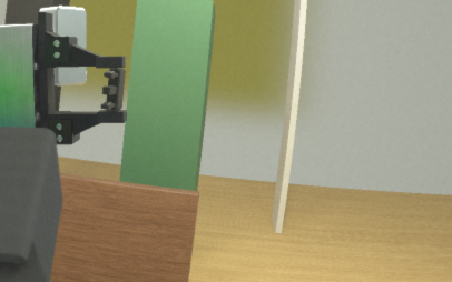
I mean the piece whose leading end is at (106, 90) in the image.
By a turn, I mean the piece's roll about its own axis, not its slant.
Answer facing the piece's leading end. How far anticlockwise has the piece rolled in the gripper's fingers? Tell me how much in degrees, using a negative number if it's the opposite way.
-7
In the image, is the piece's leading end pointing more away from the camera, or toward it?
Toward
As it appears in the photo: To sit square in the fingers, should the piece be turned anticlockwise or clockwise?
Anticlockwise
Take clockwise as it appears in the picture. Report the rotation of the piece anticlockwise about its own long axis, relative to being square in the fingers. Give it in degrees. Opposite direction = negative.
-7
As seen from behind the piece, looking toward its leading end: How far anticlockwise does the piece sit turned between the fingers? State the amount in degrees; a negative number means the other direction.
+7
